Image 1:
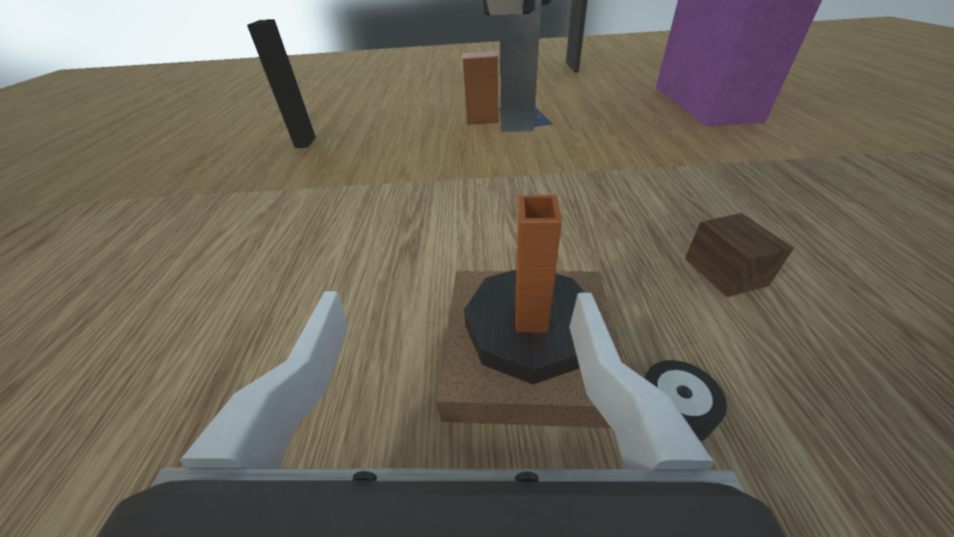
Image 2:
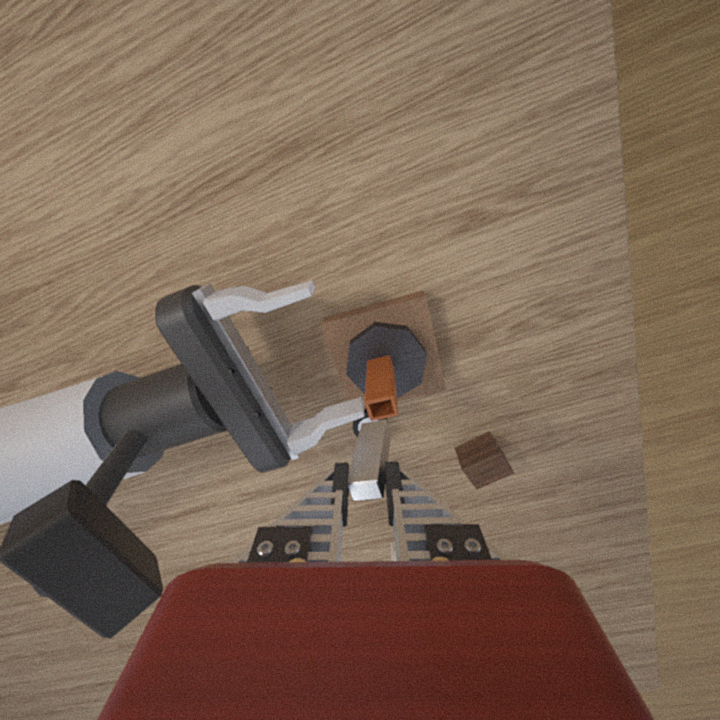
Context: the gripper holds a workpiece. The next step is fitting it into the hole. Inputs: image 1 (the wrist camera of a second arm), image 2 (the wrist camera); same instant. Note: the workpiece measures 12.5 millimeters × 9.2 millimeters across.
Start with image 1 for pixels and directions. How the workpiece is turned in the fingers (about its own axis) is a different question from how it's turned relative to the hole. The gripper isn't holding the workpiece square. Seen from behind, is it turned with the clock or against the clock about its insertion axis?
It's turned against the clock.
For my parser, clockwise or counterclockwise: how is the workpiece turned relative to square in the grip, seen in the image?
counterclockwise
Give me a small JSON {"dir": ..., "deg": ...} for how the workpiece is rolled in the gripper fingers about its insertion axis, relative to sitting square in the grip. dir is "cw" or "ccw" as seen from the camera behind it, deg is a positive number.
{"dir": "ccw", "deg": 15.6}
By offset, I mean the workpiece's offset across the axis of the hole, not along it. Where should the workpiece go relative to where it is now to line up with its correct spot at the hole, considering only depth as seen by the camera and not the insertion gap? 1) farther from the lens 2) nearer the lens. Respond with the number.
1
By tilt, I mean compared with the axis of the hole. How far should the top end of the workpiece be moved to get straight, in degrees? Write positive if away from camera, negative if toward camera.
+6.6°
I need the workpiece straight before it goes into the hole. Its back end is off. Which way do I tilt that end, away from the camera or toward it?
Away from the camera.
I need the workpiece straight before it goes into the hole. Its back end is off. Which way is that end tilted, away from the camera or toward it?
Toward the camera.
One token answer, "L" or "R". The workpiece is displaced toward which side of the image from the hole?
L
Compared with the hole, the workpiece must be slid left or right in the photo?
Right
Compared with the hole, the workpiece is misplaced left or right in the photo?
Left
